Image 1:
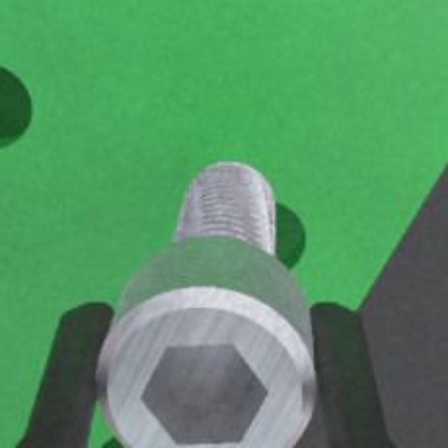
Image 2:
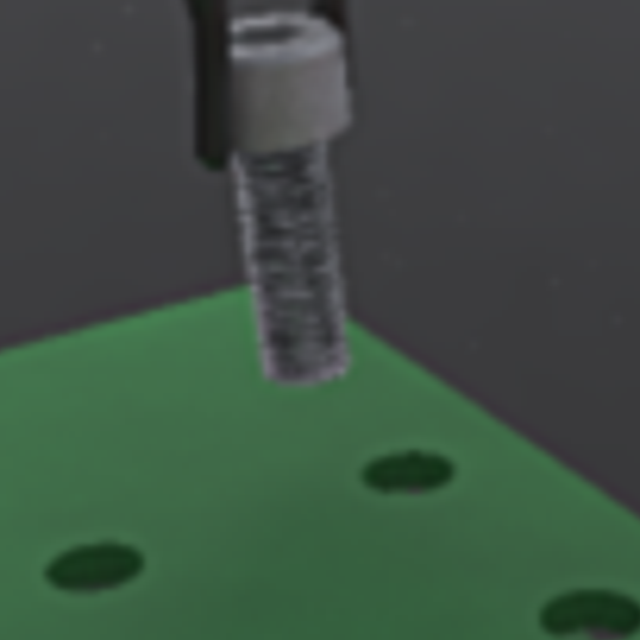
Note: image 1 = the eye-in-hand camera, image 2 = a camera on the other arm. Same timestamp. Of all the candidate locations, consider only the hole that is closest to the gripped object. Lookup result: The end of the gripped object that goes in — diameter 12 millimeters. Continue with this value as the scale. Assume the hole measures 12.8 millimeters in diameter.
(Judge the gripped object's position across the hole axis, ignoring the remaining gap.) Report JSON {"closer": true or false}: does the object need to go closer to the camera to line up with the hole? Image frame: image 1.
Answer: {"closer": false}
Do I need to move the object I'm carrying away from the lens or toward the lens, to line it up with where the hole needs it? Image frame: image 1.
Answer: I need to move it away from the lens.
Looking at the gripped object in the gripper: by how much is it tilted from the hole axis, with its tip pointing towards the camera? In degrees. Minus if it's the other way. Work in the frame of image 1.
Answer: 0
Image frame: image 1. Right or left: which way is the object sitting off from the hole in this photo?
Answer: left
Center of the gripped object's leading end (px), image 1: (230, 202)
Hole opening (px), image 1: (263, 240)
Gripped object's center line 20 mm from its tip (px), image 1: (221, 266)
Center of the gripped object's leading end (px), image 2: (306, 368)
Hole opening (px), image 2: (408, 472)
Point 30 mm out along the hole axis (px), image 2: (393, 260)
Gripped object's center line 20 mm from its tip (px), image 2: (288, 227)
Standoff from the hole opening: 14.7 mm
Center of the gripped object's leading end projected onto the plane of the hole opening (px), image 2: (315, 469)
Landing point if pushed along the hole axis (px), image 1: (230, 166)
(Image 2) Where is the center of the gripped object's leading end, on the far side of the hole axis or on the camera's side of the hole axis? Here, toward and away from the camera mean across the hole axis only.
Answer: Far side
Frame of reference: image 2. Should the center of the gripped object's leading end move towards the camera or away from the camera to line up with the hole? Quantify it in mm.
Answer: 3.1 mm towards
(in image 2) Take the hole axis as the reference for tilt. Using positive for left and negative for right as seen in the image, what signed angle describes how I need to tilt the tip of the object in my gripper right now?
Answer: 2°
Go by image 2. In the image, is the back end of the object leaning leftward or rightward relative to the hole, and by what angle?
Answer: Leftward, 2°
